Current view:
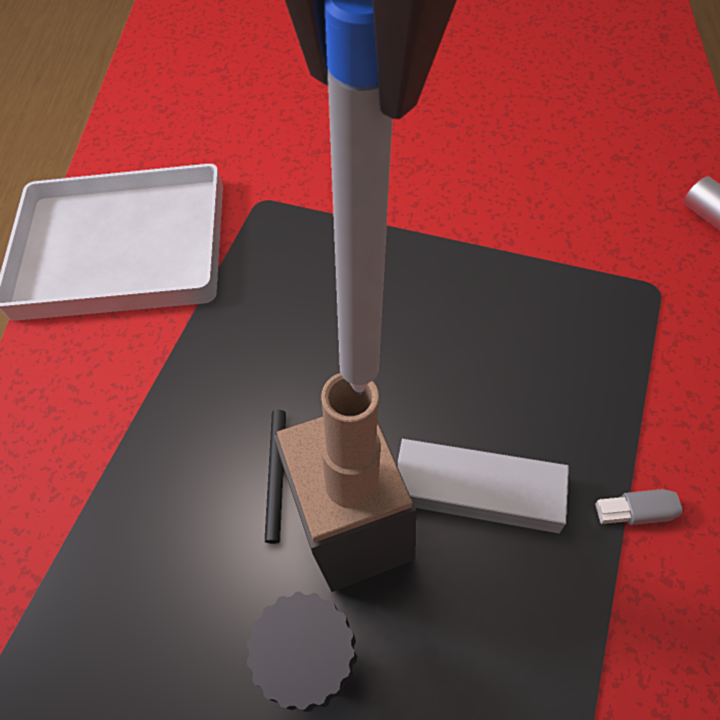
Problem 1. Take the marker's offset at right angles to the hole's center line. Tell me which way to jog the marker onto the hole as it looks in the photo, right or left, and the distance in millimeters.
Left, 3.0 millimeters
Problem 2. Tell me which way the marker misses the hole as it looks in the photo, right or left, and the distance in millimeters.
Right, 3.0 millimeters
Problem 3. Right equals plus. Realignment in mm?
-3.0 mm
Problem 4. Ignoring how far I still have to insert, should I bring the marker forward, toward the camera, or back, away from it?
I should bring it back.
